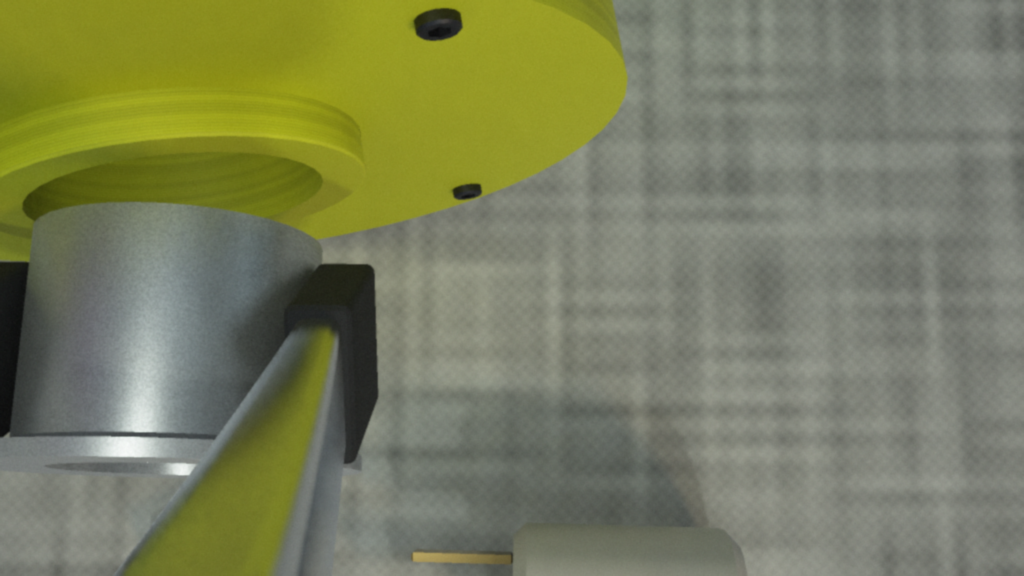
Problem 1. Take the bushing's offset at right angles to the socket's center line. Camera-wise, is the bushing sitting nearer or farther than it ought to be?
farther

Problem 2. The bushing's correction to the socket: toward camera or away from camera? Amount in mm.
Toward camera, 1.3 mm.

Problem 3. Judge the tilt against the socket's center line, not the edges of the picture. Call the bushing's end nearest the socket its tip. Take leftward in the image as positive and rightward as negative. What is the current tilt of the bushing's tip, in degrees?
-11.0°

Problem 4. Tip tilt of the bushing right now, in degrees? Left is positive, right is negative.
-11.0°

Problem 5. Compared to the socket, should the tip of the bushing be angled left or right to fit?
Left.
